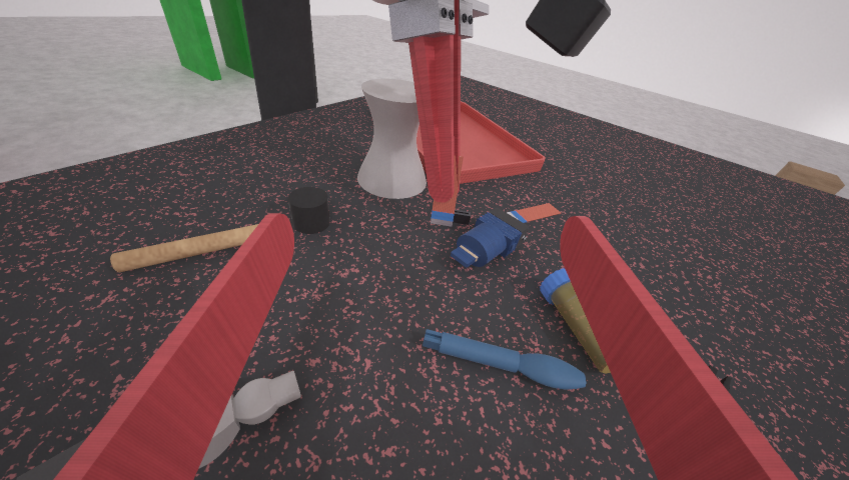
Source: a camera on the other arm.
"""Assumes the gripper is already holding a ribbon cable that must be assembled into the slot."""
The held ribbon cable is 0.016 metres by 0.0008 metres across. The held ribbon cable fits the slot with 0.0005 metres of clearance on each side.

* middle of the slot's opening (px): (457, 211)
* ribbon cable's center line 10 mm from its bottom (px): (443, 212)
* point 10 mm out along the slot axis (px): (460, 201)
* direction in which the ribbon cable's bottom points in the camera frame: [-0.11, 0.89, 0.45]
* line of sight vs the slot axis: 56°
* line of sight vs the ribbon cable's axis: 67°
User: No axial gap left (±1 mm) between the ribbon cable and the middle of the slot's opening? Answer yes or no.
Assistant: yes
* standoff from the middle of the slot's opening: 0.7 mm
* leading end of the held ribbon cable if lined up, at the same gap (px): (457, 211)
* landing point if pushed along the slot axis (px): (441, 225)
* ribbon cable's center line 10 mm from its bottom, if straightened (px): (443, 213)
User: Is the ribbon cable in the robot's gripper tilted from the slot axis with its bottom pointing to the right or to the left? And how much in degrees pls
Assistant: 3° right
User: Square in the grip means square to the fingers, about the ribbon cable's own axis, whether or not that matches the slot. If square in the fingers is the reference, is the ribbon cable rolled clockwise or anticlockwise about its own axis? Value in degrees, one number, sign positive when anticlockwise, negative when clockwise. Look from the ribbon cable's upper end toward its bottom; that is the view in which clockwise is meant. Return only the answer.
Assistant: 23
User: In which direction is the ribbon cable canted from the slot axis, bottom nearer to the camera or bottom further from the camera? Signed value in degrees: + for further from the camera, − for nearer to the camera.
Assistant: -14
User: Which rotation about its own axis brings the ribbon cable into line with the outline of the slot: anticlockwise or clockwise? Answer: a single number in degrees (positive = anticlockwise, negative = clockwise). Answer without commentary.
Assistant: 4
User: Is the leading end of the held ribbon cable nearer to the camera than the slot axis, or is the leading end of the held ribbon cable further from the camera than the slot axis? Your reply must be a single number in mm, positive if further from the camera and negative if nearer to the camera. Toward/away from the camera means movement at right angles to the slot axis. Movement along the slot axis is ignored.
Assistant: -22.0
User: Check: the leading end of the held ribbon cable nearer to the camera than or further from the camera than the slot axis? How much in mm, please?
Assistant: 22.0 mm nearer
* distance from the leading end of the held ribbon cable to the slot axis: 24.2 mm
